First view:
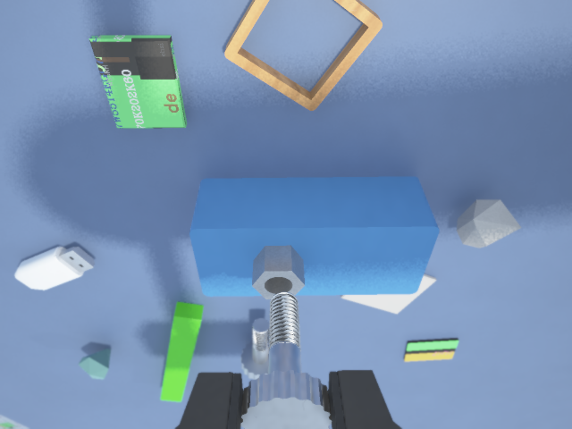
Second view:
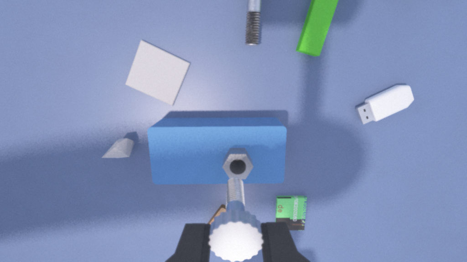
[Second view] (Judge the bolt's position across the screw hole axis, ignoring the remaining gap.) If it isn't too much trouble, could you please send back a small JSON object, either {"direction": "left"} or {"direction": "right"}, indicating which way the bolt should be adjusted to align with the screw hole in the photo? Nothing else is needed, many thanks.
{"direction": "right"}
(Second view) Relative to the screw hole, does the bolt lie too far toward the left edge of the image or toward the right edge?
It lies too far toward the left edge.
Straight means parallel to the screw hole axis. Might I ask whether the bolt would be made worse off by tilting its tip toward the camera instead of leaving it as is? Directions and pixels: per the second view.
Yes
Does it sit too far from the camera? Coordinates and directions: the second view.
Yes.
